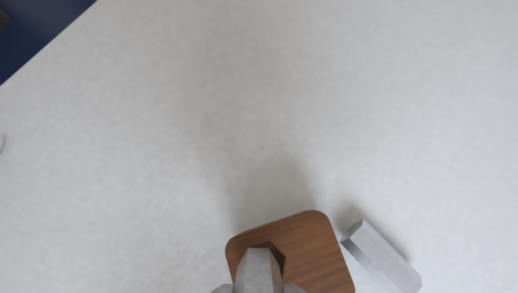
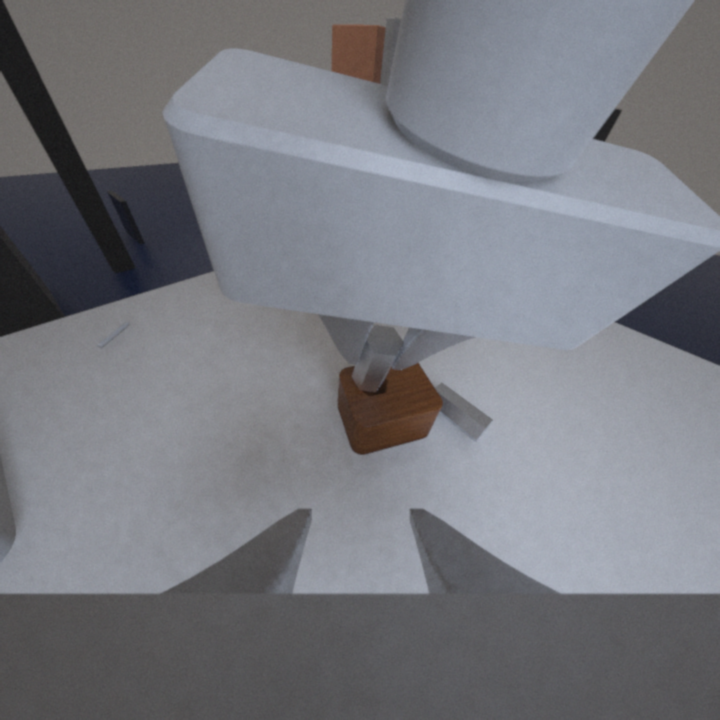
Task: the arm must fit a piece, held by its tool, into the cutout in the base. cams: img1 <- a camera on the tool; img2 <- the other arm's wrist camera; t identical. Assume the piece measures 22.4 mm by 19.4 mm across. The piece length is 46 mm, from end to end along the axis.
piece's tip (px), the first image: (258, 265)
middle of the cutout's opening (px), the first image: (265, 263)
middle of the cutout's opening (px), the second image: (372, 382)
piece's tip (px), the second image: (368, 378)
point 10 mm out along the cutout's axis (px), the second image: (374, 373)
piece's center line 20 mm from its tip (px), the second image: (374, 363)
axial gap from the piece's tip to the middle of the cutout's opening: 5.1 mm
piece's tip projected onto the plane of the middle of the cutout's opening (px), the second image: (367, 383)
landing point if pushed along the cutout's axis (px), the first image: (259, 264)

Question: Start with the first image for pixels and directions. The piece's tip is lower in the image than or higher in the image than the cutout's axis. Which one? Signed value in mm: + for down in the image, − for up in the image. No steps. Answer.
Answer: 0.5

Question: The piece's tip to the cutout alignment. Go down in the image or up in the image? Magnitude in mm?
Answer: 0.5 mm up

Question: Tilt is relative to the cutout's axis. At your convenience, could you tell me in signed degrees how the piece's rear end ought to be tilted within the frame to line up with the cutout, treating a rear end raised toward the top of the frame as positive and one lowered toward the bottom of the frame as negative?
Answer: +14°

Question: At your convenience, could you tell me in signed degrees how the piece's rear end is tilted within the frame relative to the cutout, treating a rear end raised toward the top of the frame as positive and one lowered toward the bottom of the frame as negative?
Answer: -14°

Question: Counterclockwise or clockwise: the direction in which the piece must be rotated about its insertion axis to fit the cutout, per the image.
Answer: counterclockwise

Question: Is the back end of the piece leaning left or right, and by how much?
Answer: Right, 5°

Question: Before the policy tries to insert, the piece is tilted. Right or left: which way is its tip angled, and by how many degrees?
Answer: Left, 5 degrees
